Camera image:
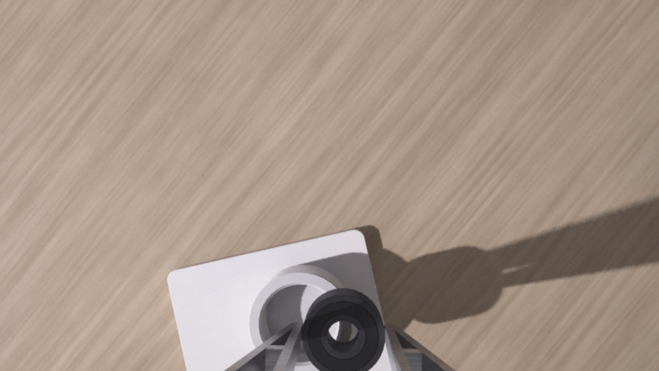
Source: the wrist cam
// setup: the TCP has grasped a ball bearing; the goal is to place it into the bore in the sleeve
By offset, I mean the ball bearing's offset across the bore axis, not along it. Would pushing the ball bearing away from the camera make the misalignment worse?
No
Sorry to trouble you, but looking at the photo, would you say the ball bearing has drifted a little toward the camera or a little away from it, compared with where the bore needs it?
toward
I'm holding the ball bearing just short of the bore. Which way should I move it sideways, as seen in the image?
Left.
